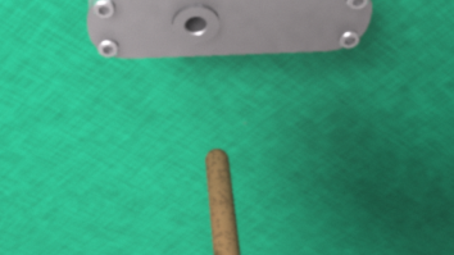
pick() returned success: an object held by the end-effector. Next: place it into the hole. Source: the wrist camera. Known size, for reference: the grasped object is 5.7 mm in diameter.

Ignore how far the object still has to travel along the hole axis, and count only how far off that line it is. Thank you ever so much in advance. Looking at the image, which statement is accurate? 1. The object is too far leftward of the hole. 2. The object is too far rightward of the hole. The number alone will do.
2

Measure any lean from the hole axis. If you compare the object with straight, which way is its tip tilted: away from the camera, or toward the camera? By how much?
Away from the camera, 2 degrees

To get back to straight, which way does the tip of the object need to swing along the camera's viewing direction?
Toward the camera
